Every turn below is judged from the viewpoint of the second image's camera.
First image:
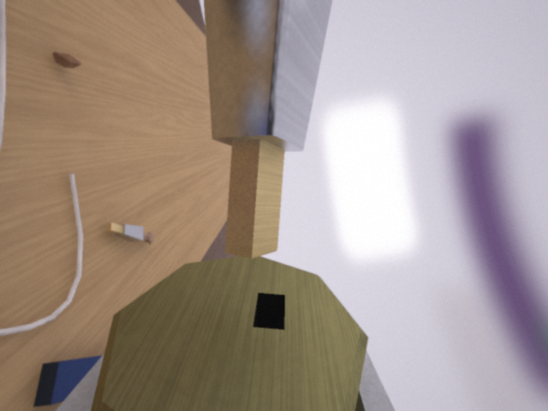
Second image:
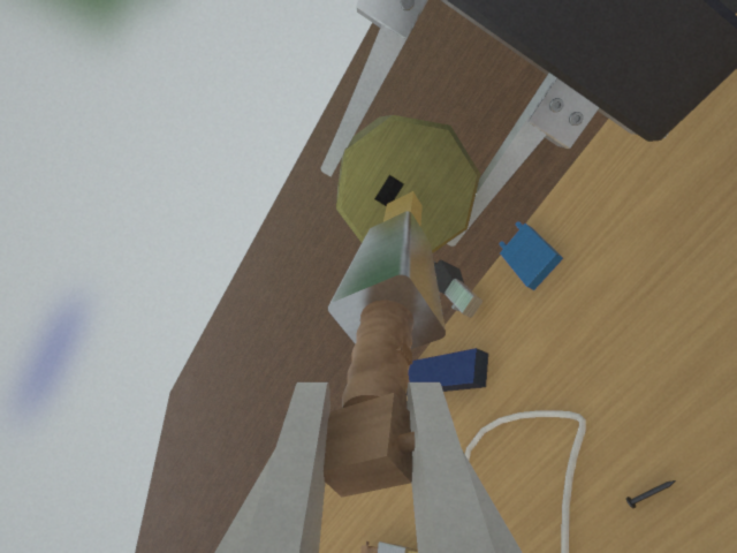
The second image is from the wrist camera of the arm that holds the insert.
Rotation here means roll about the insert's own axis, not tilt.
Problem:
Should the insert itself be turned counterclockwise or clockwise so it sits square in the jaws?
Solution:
clockwise
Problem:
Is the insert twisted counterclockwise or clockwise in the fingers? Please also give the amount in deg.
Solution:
counterclockwise, 32 degrees
